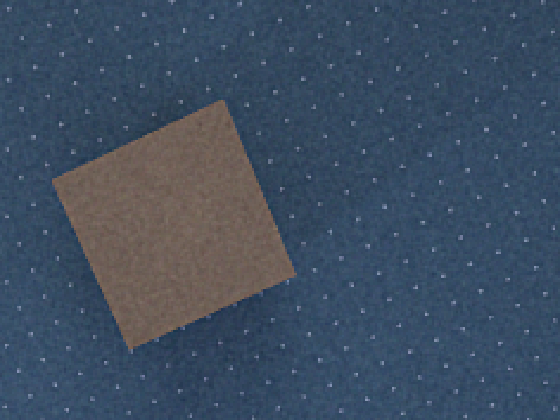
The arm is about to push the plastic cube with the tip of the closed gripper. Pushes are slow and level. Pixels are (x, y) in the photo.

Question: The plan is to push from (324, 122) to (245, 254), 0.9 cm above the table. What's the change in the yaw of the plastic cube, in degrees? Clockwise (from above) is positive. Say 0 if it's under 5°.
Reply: 44

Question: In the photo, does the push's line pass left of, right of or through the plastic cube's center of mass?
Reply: Right of it

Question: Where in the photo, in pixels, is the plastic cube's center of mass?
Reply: (174, 230)

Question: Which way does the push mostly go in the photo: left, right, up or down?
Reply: down
